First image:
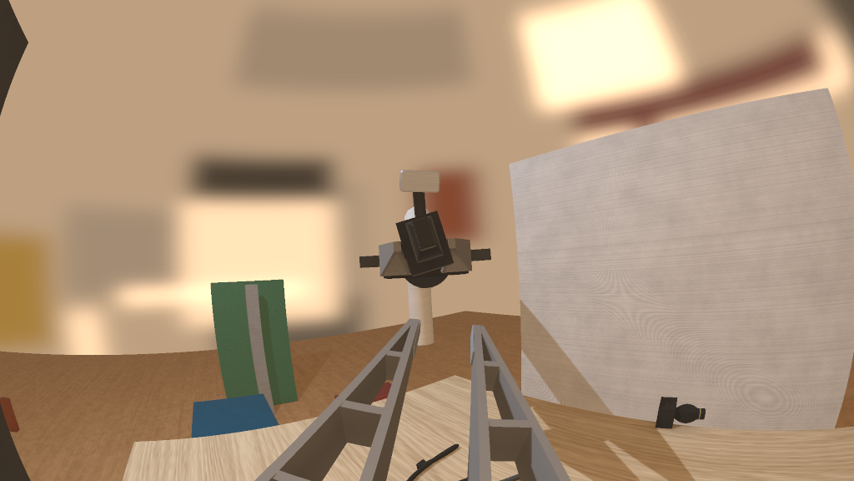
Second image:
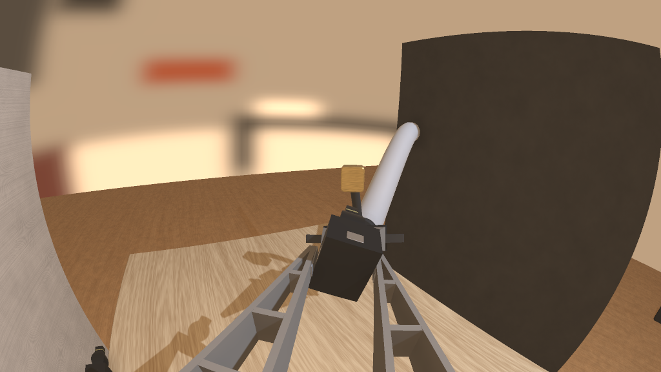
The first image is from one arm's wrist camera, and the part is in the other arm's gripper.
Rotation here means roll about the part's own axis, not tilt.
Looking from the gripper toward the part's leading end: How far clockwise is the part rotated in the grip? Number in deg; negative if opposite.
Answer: 14
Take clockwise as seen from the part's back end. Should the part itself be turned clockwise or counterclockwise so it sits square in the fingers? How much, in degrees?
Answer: 14° counterclockwise
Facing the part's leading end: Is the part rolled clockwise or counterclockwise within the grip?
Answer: counterclockwise
